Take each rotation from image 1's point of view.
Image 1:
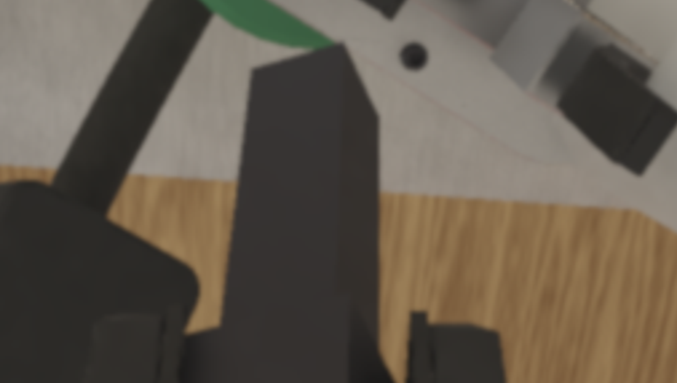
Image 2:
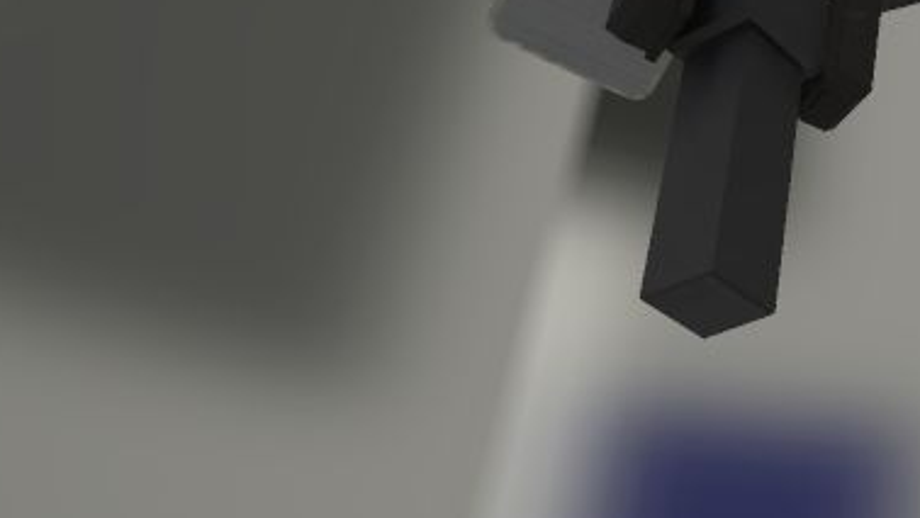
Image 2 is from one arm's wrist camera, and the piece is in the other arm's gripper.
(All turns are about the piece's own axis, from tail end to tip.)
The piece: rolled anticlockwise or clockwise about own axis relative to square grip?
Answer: anticlockwise
